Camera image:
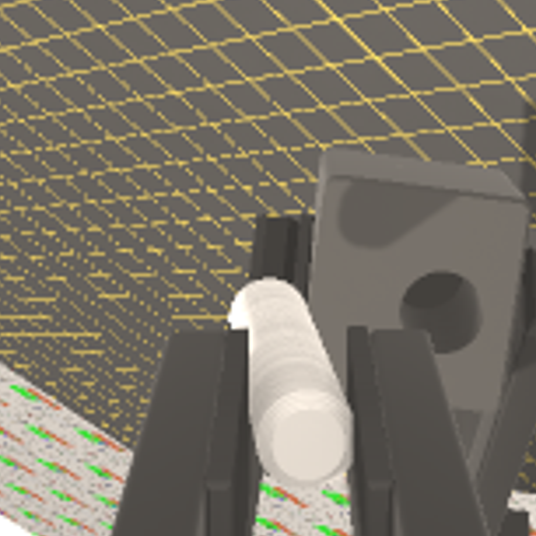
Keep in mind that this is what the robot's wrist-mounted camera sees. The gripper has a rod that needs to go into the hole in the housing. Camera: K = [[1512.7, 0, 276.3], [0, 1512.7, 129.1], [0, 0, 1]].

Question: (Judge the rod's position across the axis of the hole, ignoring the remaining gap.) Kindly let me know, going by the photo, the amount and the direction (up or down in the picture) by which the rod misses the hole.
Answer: Up, 2.9 mm

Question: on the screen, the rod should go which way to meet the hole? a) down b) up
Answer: a

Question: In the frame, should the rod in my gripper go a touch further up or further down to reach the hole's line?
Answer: down

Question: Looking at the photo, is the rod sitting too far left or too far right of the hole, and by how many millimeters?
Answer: Too far left, 24.0 mm

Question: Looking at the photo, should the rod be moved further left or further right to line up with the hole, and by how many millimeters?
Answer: Further right, 24.0 mm

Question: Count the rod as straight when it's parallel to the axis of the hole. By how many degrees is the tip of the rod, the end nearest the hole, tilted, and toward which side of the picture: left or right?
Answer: 5.2° to the left

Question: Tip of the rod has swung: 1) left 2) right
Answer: 1
